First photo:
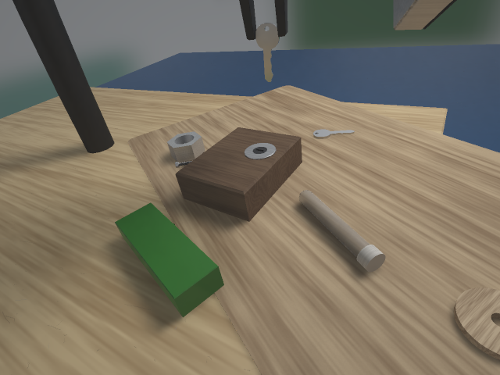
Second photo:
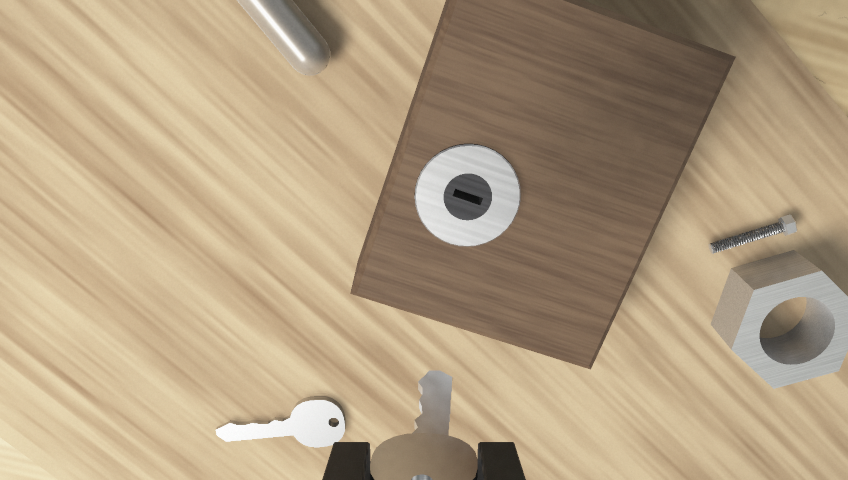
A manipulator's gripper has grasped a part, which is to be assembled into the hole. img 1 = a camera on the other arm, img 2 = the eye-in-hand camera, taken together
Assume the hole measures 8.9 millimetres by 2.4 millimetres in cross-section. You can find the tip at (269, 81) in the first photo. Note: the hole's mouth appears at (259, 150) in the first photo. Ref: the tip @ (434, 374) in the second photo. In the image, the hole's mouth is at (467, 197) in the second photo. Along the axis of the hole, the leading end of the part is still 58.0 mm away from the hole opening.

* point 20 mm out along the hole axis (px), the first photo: (257, 131)
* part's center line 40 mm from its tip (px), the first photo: (267, 34)
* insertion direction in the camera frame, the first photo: [0.14, 0.80, 0.58]
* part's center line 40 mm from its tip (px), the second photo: (423, 473)
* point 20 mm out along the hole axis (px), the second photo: (471, 216)
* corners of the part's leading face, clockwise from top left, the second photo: (429, 370), (440, 370), (440, 378), (429, 377)
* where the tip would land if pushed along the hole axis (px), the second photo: (432, 282)
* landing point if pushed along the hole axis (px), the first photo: (275, 137)
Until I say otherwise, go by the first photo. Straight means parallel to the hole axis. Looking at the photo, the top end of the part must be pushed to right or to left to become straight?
left
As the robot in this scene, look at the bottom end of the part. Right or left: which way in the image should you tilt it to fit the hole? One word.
right
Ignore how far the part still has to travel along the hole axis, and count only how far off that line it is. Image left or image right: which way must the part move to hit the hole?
Image left
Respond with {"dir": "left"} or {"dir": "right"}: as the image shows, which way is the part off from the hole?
{"dir": "right"}
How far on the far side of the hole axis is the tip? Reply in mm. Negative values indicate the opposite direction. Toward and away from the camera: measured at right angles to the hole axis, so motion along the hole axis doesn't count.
24
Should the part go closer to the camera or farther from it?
Closer
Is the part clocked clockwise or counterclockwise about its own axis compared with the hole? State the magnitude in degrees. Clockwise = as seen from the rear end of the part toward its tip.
counterclockwise, 19°
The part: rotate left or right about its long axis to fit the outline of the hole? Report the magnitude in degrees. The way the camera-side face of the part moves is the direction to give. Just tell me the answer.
left, 19°
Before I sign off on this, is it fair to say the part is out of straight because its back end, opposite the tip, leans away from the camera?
No
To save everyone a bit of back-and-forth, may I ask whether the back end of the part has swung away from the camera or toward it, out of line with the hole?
Toward
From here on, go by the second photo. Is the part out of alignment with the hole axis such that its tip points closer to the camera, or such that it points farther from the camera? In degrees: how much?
farther, 2°
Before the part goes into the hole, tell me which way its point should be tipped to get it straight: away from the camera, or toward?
Toward
